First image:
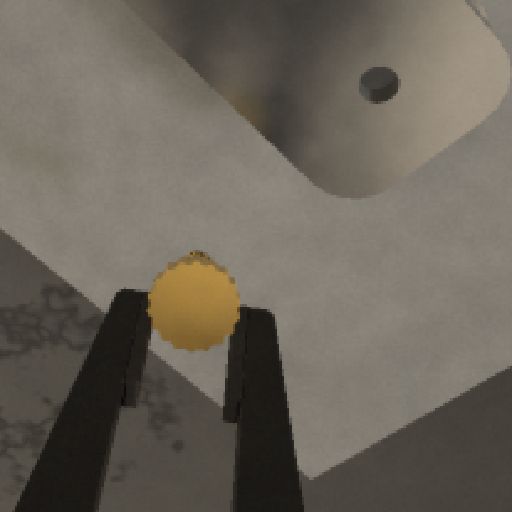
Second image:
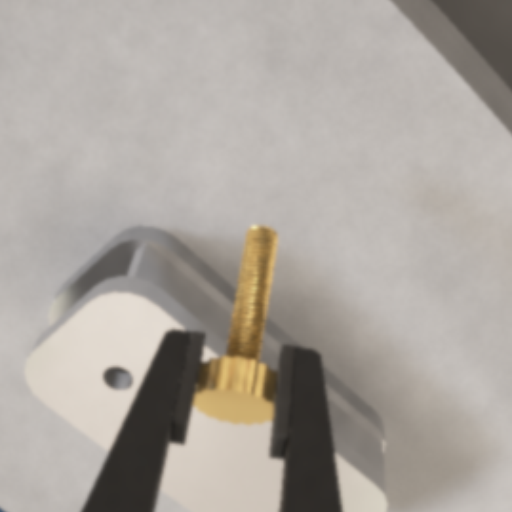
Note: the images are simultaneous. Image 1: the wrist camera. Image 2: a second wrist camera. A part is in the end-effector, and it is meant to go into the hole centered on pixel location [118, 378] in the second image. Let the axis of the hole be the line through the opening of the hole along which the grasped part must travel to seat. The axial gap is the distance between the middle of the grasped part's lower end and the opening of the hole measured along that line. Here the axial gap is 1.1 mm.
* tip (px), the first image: (197, 265)
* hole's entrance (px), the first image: (378, 85)
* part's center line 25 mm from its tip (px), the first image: (194, 300)
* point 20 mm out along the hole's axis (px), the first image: (391, 153)
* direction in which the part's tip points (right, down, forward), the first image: [0.05, -0.15, 0.99]
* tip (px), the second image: (262, 233)
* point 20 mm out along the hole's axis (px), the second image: (93, 457)
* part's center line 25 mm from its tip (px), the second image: (238, 381)
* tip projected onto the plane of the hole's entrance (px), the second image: (263, 230)
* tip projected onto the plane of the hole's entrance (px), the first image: (197, 261)
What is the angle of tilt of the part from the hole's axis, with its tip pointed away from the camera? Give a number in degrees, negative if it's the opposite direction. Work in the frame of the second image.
-25
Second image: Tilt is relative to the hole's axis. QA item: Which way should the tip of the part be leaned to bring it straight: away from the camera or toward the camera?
The tip should be leaned 25° away from the camera.
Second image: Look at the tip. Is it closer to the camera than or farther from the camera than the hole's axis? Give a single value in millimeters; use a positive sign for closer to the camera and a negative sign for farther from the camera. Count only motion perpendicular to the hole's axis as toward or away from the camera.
36.5
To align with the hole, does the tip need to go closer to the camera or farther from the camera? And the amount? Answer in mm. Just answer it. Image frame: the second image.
farther, 36.5 mm
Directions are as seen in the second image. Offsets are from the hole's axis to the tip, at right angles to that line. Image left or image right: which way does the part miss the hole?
Image right
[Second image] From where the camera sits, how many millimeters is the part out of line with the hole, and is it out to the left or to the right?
17.4 mm, to the right
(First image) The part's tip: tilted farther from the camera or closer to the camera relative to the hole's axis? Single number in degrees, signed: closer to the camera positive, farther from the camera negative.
-25
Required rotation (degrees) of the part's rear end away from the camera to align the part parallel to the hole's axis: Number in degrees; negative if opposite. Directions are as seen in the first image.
25
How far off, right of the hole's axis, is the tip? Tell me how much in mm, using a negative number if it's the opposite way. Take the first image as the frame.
-26.3
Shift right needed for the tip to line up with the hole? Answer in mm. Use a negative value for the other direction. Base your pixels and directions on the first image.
26.3
